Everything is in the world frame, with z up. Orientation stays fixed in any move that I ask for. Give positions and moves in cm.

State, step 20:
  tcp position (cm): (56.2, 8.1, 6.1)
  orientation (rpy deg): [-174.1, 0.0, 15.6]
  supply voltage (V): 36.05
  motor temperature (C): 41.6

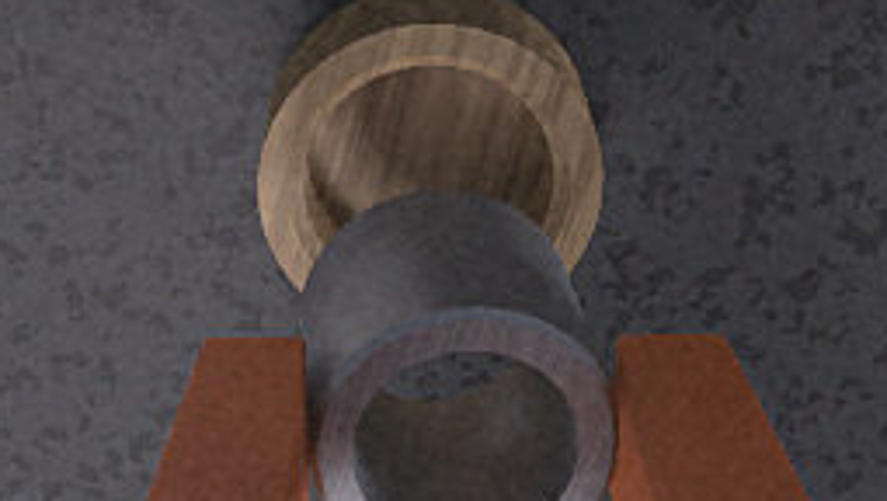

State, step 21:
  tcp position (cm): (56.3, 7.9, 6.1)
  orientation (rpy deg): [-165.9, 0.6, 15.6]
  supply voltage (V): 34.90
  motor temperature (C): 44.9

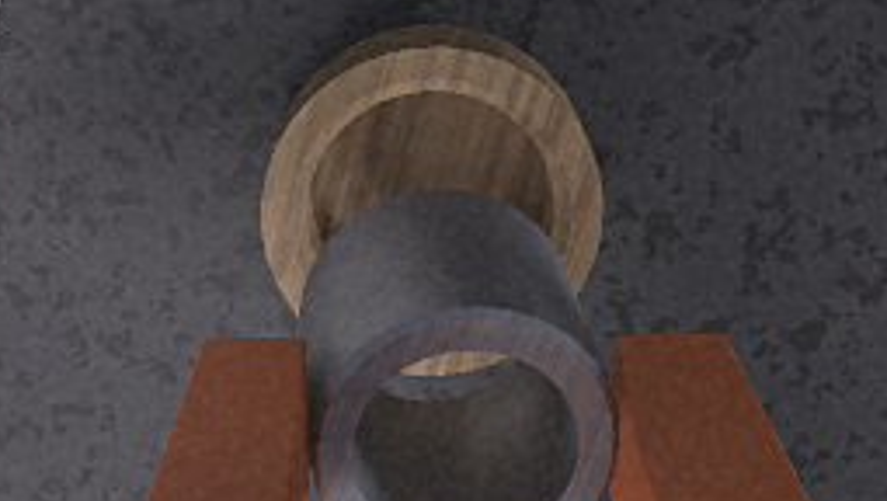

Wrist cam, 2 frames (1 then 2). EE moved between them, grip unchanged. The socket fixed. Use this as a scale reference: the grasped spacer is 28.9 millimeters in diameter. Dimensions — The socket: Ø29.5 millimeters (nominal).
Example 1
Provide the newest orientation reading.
[-165.9, 0.6, 15.6]
